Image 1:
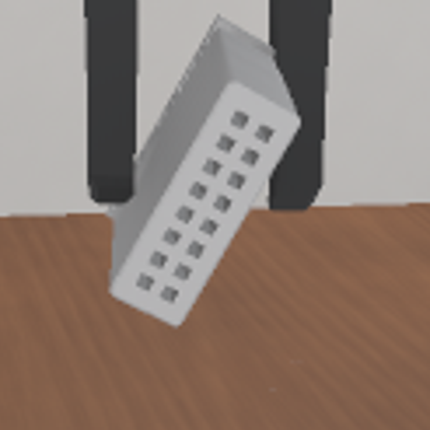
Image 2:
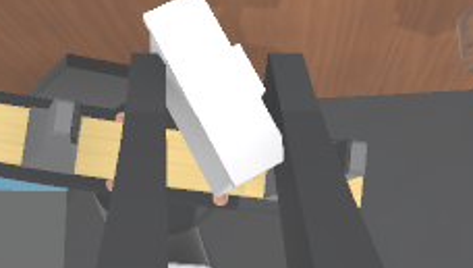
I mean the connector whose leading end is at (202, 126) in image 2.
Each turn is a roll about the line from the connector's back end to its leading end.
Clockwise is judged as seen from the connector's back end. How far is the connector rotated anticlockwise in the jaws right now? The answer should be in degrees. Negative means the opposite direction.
27
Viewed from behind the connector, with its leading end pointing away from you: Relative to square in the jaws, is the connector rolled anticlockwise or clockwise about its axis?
Anticlockwise
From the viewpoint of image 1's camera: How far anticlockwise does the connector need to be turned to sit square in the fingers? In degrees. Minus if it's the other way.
27
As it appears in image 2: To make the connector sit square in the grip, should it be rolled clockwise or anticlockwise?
Clockwise
